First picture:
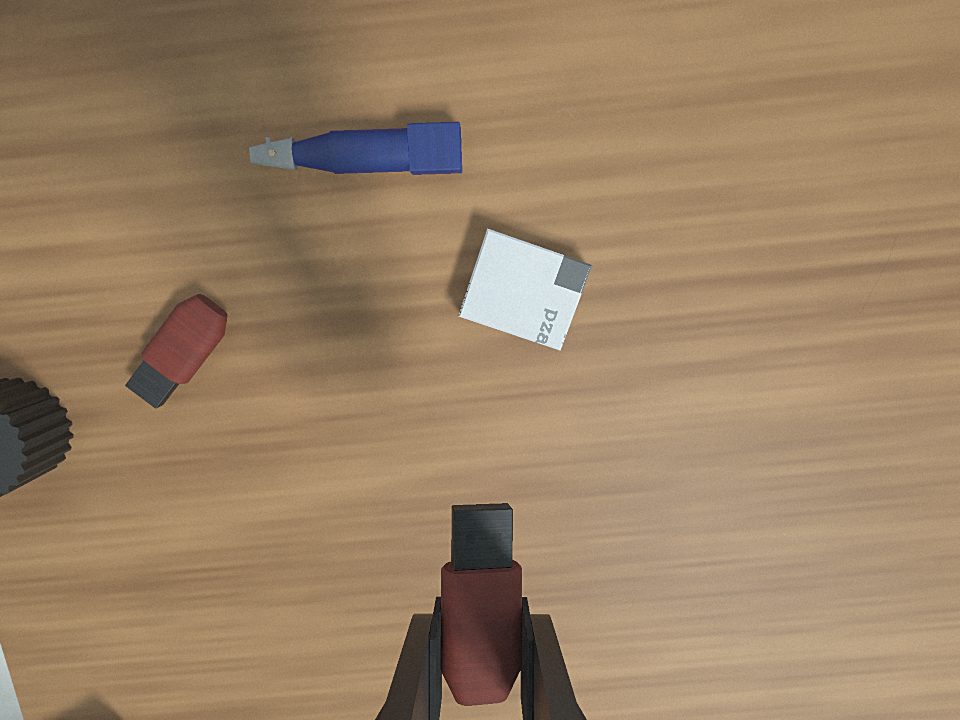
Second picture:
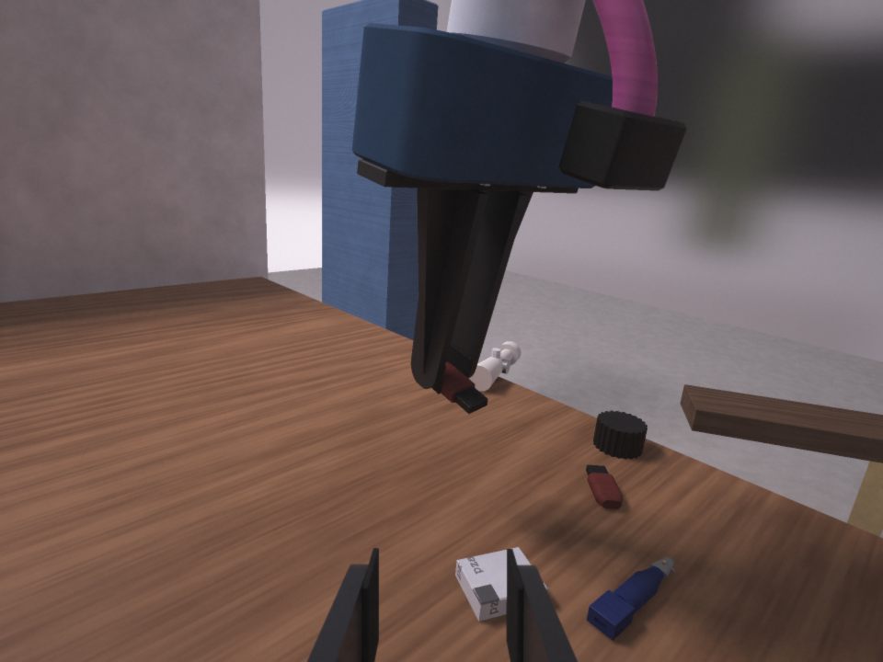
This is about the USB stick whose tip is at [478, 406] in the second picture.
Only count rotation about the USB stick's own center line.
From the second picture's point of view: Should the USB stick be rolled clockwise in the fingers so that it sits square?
yes
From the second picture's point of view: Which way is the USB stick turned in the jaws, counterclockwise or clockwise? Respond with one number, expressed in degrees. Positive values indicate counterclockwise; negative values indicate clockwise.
9
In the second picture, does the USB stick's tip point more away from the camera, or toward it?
toward
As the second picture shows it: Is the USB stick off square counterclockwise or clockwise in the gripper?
counterclockwise
